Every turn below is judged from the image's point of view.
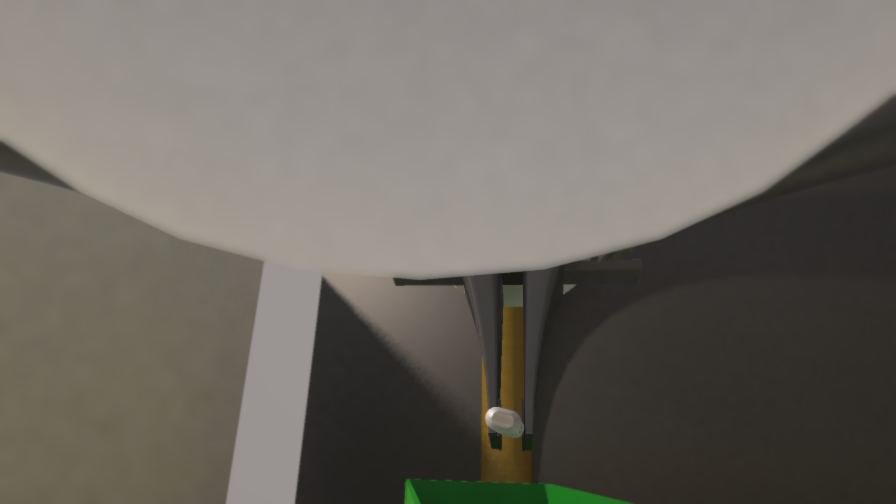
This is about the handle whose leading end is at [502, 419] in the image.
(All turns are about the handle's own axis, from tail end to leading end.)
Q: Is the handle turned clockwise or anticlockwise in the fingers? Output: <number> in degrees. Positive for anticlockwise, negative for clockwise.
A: -14

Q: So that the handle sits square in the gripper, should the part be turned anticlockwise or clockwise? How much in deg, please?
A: 14° anticlockwise
